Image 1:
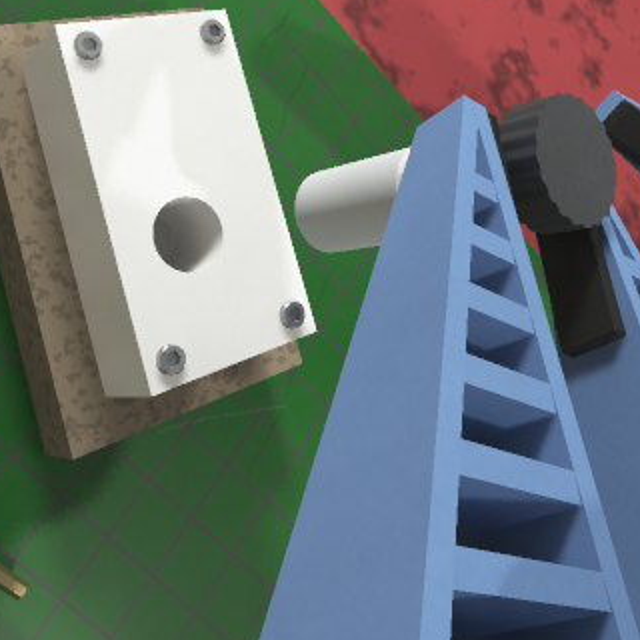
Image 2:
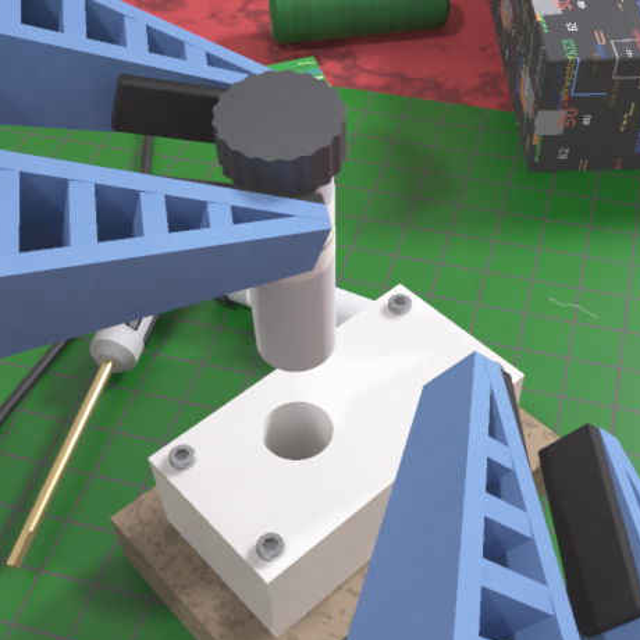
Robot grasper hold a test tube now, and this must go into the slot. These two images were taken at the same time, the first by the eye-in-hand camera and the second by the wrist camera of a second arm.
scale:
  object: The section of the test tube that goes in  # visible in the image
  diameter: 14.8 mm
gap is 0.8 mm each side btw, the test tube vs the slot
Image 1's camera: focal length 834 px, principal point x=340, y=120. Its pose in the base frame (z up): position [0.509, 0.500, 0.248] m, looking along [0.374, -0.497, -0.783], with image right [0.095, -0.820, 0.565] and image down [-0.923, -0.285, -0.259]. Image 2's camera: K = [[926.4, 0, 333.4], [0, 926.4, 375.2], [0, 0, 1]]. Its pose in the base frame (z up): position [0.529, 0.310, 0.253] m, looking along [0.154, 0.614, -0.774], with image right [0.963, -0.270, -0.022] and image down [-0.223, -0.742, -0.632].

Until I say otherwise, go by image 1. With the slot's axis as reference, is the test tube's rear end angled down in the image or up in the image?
Down
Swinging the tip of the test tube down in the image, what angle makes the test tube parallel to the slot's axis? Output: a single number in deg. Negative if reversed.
4
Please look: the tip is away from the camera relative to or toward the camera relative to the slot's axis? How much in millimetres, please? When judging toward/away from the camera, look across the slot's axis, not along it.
8 mm away
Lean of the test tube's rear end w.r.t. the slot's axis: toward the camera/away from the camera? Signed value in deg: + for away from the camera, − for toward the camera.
5
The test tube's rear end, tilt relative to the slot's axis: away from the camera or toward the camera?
Away
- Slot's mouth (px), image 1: x=188, y=234
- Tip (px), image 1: x=323, y=212
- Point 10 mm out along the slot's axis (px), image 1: x=209, y=226
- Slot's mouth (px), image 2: x=297, y=430
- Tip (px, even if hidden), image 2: x=296, y=342
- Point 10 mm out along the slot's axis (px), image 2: x=294, y=403
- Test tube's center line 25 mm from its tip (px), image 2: x=289, y=253
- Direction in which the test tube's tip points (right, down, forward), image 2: [0.01, 0.55, 0.84]
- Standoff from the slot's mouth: 40 mm
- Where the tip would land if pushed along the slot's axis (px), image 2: x=306, y=461
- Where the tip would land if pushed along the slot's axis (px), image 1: x=224, y=243
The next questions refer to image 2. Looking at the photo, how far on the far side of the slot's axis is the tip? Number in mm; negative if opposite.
-9
